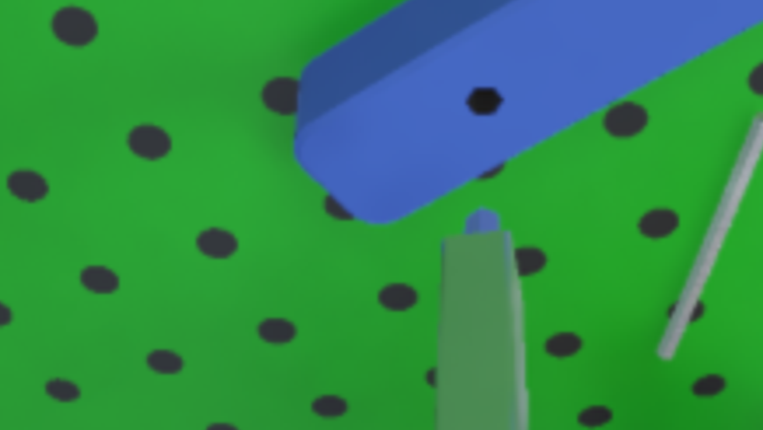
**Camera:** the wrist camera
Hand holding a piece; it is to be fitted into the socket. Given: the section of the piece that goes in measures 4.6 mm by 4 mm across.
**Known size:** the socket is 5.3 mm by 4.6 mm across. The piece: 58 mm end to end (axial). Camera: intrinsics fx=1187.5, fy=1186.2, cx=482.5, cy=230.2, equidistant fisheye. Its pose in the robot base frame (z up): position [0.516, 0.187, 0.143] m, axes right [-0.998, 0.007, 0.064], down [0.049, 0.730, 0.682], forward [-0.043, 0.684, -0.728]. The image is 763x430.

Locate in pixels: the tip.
[483, 218]
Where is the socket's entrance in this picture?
[484, 101]
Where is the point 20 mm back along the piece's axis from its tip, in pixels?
[483, 333]
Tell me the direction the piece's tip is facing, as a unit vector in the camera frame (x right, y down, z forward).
[0.00, -0.61, 0.79]
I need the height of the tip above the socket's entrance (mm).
23
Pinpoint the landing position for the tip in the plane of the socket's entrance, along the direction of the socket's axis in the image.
[472, 103]
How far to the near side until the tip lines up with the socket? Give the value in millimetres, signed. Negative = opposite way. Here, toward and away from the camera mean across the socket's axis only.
0
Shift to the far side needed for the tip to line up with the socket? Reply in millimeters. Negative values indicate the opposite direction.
0
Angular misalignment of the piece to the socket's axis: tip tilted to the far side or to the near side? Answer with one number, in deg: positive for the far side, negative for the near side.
6
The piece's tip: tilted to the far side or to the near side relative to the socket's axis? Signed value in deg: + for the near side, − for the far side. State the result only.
-6
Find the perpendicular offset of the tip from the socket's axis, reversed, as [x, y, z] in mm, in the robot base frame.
[-1.7, -0.3, 0.0]
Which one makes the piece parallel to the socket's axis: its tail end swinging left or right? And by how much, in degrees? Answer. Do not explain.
3° right
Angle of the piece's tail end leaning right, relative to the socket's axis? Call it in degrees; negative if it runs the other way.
-3
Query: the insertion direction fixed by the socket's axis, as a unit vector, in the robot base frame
[0.00, 0.00, -1.00]
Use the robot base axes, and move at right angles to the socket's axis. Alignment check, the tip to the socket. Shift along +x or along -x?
-x
